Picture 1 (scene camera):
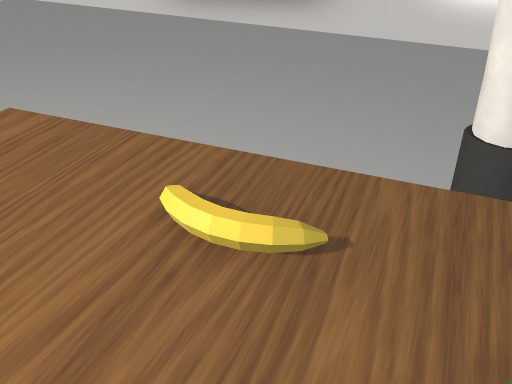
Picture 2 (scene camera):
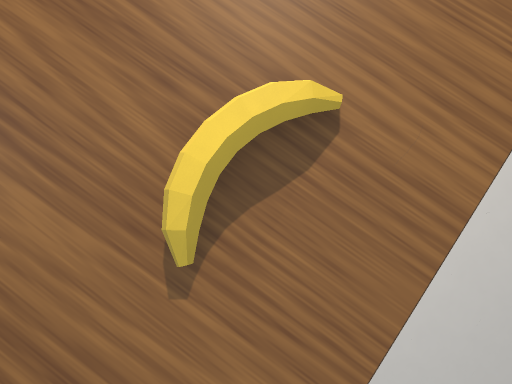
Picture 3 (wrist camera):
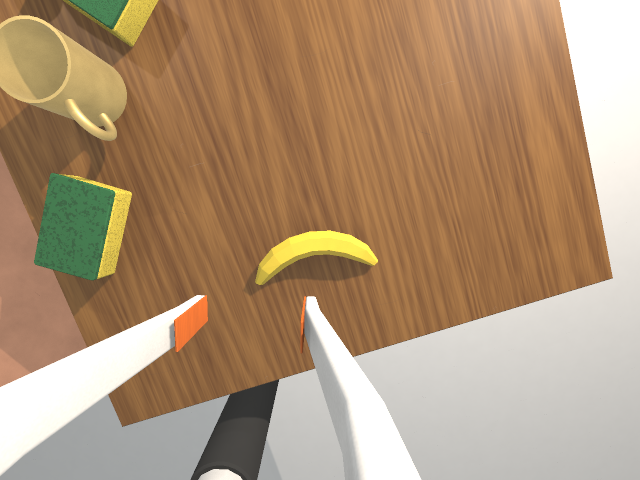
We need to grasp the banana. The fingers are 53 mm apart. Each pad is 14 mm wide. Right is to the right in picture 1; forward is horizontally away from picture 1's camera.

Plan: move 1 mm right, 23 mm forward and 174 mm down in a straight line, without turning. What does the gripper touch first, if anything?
Nothing
